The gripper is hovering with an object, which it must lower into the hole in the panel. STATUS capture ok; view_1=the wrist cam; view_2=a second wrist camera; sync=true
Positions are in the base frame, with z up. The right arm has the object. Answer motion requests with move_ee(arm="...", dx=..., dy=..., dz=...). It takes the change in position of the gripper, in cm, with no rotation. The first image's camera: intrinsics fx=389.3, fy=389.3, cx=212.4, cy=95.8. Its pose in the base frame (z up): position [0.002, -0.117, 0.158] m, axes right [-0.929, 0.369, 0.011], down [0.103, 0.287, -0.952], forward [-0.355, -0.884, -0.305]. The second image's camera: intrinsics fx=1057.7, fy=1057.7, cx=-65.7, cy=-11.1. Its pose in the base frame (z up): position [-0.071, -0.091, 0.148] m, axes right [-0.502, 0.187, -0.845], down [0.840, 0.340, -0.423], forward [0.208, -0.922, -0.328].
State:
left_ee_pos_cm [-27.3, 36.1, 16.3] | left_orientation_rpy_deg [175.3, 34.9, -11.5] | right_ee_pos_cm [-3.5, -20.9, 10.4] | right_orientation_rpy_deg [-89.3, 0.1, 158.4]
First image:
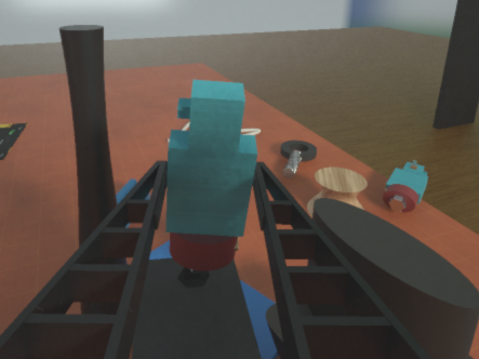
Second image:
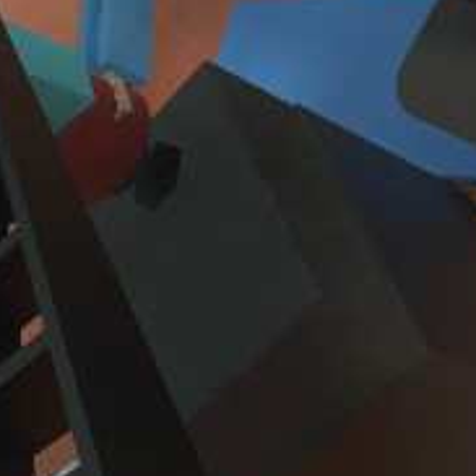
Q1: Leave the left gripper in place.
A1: move_ee(arm="left", dx=0.0, dy=0.0, dz=0.0)
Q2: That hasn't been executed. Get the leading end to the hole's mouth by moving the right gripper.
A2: move_ee(arm="right", dx=0.1, dy=-0.4, dz=-0.9)
